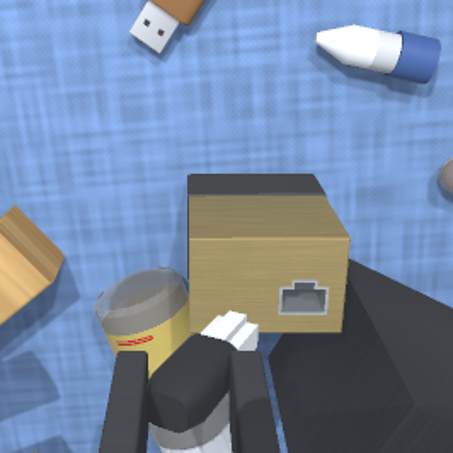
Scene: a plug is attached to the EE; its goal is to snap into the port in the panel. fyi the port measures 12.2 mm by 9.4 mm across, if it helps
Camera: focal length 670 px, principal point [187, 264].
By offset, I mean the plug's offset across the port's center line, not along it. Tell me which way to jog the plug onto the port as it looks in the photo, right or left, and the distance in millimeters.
Right, 19.3 millimeters
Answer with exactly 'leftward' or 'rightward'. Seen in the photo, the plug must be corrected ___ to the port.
rightward
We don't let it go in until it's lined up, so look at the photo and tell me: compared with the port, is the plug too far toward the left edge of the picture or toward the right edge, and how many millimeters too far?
Toward the left edge, 19.3 mm
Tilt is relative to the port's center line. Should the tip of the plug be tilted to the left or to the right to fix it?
The tip should be tilted to the left.
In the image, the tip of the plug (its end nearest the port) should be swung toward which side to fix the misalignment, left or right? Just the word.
left
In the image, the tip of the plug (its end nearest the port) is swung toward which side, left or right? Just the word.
right
